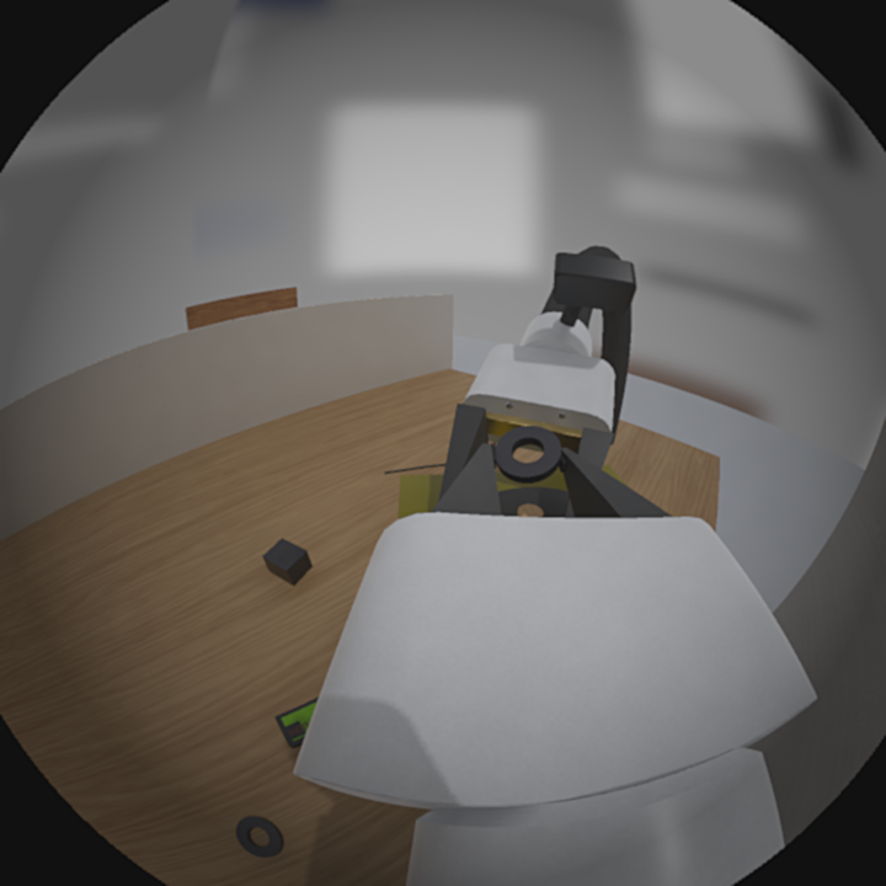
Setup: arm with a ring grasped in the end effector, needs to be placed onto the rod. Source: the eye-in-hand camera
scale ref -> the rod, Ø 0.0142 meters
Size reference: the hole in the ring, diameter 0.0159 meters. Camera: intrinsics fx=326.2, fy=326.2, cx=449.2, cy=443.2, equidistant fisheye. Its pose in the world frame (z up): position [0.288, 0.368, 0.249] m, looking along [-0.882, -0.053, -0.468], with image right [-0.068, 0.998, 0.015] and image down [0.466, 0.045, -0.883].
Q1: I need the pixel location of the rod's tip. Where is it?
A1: [530, 512]
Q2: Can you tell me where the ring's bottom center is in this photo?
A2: [528, 457]
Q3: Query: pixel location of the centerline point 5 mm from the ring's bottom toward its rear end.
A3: [527, 450]
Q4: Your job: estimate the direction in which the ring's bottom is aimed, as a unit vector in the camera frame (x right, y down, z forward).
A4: [0.26, 0.66, 0.70]
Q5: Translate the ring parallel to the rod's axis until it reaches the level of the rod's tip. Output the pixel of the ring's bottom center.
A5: [519, 510]
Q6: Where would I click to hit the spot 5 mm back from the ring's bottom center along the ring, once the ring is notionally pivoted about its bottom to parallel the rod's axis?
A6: [530, 448]
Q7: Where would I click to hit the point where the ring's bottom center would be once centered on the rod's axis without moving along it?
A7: [540, 458]
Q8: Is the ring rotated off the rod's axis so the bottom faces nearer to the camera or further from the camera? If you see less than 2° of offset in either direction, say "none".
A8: further
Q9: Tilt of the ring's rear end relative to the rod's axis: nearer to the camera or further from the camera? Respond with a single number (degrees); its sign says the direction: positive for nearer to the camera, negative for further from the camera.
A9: 22
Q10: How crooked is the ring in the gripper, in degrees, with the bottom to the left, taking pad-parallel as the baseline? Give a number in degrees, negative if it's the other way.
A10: -14
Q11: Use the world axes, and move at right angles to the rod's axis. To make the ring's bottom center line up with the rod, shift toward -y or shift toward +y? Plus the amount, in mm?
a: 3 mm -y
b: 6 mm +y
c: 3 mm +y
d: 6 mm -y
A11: b
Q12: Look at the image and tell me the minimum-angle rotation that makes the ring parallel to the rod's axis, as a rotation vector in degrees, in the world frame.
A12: [-15, -19, 0]
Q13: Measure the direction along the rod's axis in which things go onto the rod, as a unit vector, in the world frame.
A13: [0.00, 0.00, -1.00]
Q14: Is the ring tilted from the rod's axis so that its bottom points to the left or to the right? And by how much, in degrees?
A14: 9° right
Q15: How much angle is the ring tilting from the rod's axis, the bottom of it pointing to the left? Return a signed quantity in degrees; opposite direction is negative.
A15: -9
